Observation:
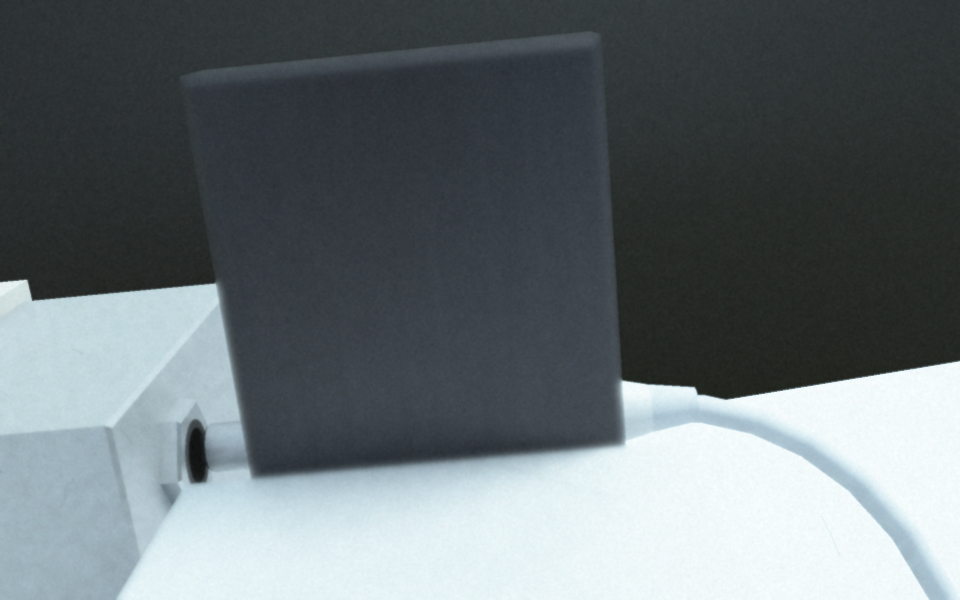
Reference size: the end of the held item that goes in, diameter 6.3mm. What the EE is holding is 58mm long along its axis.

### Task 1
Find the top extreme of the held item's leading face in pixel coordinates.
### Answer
[204, 431]

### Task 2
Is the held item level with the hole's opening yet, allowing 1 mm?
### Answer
yes

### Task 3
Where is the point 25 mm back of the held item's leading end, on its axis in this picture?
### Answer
[396, 431]

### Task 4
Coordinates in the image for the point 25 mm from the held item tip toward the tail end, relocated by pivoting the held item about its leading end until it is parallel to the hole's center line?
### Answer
[396, 431]

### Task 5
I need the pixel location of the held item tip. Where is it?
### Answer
[205, 448]

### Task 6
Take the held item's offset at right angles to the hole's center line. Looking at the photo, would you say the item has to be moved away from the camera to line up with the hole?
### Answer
No

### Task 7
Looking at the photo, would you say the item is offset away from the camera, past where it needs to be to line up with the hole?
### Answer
Yes

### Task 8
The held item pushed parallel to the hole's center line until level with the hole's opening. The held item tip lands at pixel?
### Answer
[204, 448]

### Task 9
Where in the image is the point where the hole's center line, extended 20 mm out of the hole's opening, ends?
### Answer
[353, 441]

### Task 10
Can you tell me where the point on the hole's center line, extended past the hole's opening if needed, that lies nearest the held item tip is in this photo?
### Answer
[198, 455]

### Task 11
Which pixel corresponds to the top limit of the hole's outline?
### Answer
[195, 427]

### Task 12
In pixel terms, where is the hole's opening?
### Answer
[197, 455]

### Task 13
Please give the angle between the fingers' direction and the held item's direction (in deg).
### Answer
90
